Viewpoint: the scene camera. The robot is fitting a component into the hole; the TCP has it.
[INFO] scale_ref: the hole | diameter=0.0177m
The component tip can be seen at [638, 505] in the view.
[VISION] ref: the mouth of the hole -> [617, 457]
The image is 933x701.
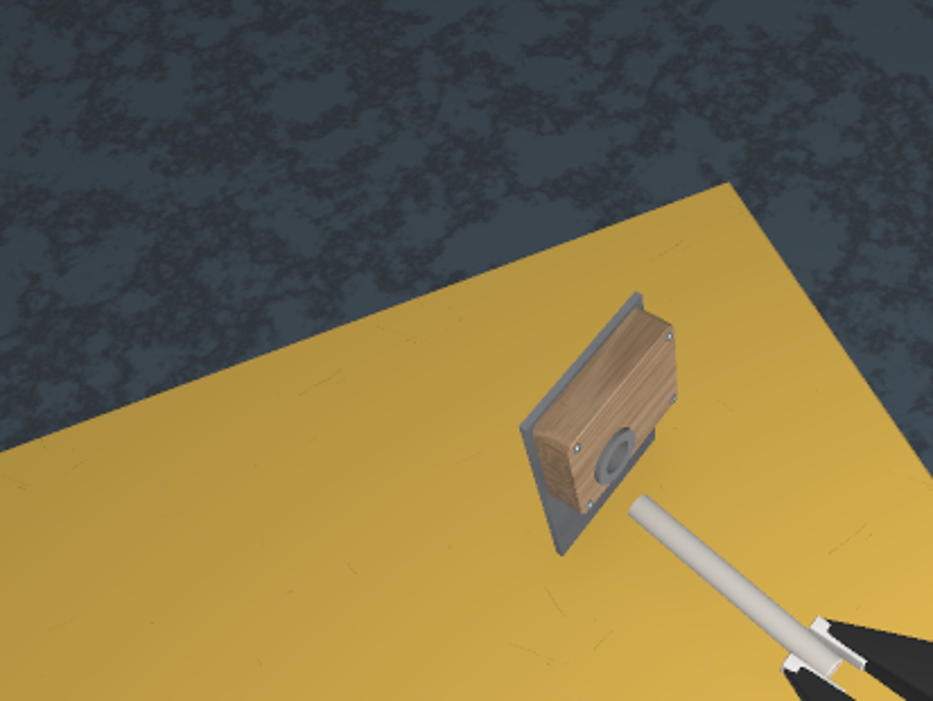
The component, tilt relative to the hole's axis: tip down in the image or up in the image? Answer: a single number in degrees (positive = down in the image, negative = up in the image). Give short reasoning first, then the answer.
Tip at [638, 505]
50 mm back along its center line: [710, 566]
If it were straight, that would be at [720, 553]
The difference has a component of 15.9 px down in the image
At about 2.02 px/mm, that's 15.9 / 2.02 = 7.9 mm
Its tail end leans asin(7.9 / 50) = 9° that way, so its tip points up in the image
=> -9
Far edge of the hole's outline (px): [623, 461]
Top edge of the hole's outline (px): [627, 441]
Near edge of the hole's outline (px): [612, 454]
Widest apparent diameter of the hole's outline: 37 px
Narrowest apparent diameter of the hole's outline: 13 px
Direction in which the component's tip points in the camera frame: [-0.73, -0.59, 0.34]
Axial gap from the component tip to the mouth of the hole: 7.6 mm
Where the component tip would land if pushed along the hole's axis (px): [625, 498]
